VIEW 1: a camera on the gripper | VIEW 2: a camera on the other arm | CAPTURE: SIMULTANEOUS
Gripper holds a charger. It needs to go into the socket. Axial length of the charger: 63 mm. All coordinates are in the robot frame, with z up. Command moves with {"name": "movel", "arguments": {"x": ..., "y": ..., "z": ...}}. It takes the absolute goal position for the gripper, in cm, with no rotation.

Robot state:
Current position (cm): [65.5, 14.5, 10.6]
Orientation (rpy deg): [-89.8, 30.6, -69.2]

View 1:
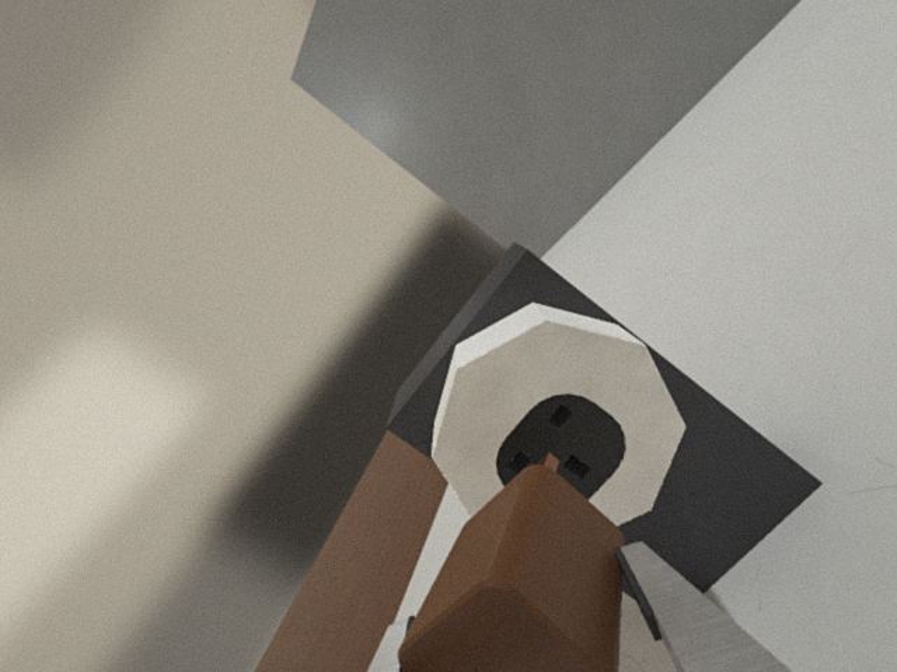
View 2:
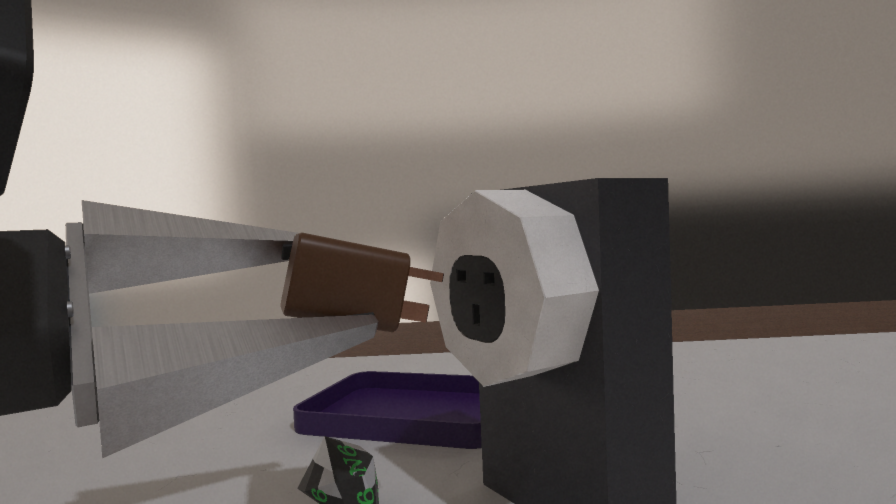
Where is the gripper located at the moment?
[65.5, 14.5, 10.6]
